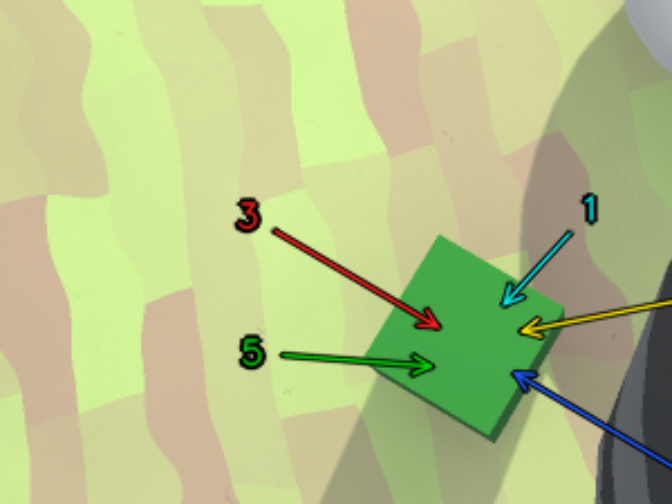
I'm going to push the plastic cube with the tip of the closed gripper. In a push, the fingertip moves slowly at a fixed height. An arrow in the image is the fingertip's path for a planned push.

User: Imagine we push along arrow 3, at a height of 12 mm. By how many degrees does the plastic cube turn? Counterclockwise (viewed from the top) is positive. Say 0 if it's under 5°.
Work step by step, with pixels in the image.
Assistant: The push goes from (274, 231) to (437, 326).
In the image, it goes mostly right.
The center of mass is at (467, 342).
The push's line passes through the center of mass.
Pushing right, through the center of mass, slides it with almost no turn.
Answer: 0
